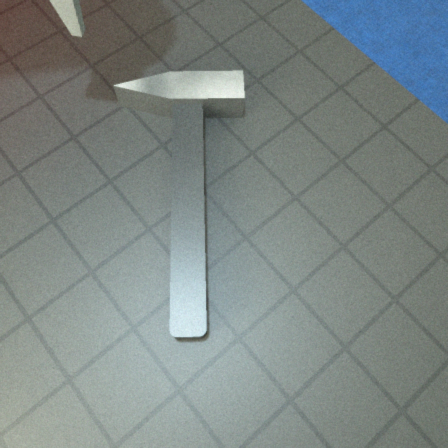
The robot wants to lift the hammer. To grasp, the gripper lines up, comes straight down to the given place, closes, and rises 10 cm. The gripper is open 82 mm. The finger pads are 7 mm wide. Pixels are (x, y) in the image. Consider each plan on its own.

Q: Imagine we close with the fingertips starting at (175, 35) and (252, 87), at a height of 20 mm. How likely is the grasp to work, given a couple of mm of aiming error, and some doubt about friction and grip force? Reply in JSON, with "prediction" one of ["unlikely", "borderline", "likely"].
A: {"prediction": "unlikely"}

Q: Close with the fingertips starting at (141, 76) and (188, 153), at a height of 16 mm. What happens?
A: A finger hits the hammer on the way in.
